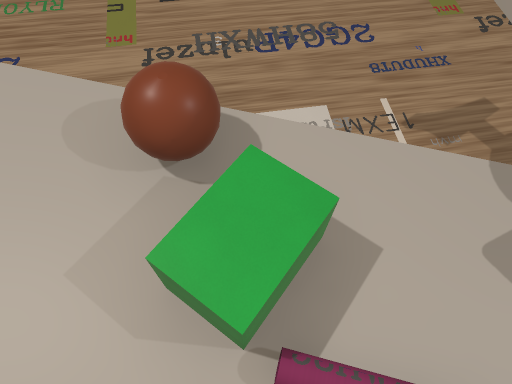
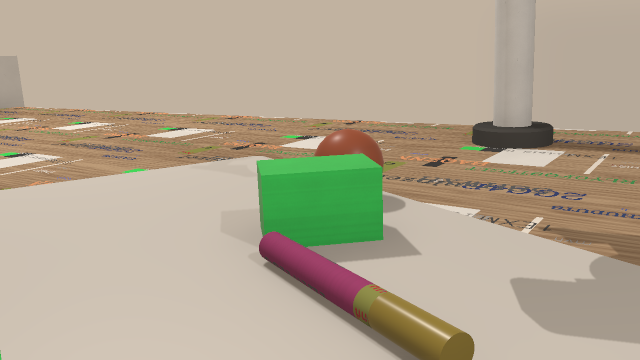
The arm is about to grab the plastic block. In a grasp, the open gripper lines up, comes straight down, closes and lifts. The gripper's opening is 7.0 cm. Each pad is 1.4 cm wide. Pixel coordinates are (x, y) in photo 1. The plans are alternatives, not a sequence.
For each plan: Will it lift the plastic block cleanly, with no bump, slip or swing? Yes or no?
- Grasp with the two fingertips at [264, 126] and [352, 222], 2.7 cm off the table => No
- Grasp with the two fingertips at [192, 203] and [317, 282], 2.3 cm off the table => Yes
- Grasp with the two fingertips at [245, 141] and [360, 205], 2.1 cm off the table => No
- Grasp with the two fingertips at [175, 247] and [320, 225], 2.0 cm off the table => No
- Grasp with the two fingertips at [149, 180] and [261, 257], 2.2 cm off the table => No
